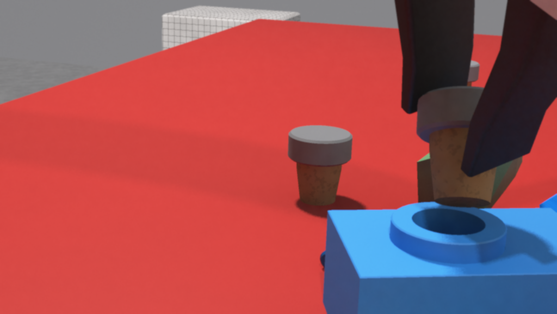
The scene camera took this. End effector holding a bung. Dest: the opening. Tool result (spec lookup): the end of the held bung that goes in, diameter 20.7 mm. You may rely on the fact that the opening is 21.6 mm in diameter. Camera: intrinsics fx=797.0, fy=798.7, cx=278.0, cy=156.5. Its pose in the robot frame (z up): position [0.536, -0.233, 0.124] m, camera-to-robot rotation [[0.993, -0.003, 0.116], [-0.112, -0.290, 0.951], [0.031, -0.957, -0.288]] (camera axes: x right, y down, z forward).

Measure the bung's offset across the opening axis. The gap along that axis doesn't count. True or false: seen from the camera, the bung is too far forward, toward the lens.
False
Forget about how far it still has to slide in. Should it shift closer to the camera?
Yes
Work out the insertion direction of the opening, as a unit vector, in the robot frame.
[0.00, 0.00, -1.00]
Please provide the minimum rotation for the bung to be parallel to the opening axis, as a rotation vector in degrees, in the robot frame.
[30, -7, 0]
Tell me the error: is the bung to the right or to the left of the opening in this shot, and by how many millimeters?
To the right, 3 millimeters
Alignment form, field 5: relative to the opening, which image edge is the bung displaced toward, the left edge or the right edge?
Right edge
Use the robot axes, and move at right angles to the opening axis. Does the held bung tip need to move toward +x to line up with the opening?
no
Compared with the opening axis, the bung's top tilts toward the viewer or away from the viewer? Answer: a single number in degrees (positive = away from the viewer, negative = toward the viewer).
30
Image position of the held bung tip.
(462, 202)
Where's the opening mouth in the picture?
(448, 221)
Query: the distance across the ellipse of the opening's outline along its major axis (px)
74 px
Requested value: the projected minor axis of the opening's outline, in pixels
25 px
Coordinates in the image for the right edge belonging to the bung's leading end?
(490, 203)
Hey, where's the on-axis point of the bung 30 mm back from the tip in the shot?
(465, 106)
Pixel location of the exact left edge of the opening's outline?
(411, 217)
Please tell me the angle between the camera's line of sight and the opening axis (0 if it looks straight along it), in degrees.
70 degrees
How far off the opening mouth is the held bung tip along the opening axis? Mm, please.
5 mm
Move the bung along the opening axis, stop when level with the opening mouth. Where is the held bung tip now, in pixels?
(460, 219)
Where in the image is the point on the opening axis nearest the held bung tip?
(450, 204)
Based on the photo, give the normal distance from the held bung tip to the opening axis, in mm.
5 mm
